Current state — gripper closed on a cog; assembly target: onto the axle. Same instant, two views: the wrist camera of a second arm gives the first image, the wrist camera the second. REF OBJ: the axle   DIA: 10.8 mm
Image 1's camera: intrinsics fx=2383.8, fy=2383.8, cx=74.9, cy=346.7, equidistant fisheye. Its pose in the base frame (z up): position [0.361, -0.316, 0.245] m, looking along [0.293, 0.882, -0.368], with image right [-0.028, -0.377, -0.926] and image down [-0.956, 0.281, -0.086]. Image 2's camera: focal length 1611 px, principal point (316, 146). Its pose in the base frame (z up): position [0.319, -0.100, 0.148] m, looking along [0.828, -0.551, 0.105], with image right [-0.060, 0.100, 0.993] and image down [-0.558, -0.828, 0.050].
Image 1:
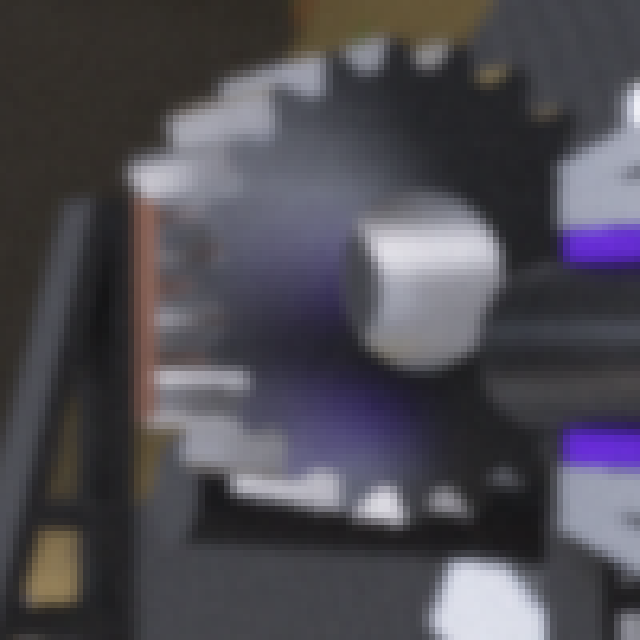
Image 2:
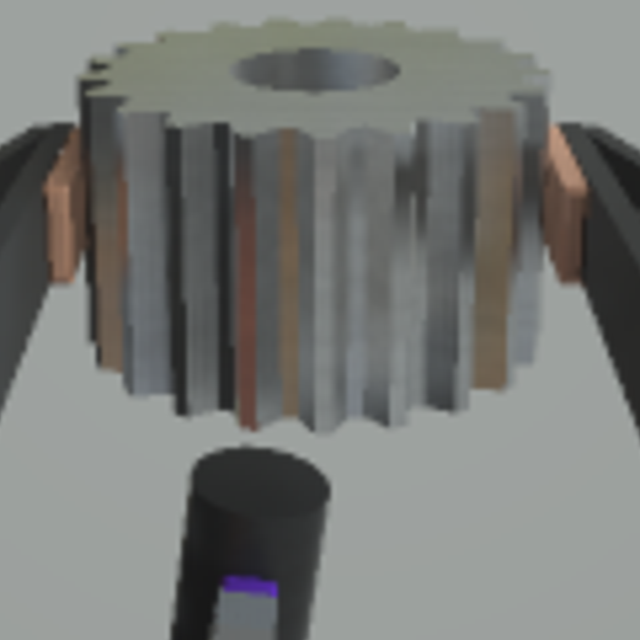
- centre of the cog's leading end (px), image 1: (422, 278)
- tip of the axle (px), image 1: (542, 347)
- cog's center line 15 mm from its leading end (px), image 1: (337, 283)
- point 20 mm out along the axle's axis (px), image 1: (384, 347)
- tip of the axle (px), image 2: (260, 481)
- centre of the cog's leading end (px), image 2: (314, 330)
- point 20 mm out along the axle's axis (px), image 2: (295, 235)
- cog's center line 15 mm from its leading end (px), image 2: (314, 143)
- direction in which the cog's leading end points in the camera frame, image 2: [0.00, 0.96, 0.30]
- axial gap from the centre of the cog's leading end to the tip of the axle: 0.0108 m
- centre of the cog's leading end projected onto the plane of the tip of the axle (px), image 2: (296, 454)
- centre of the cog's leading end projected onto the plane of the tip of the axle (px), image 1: (510, 274)
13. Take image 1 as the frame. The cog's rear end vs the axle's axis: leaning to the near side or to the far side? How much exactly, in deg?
far side, 8 degrees
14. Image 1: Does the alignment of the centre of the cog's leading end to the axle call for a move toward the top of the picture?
no
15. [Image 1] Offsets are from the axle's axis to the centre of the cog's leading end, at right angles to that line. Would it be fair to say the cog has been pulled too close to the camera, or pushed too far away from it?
pulled
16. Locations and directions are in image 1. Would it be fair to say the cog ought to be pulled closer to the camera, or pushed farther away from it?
pushed
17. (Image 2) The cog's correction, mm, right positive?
-2.4 mm
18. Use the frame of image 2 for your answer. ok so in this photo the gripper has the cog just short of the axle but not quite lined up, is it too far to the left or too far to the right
too far to the right
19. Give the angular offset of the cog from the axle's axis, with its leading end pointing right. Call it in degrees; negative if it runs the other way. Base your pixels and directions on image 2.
8
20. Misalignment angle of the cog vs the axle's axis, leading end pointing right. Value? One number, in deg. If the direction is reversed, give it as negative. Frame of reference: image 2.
8
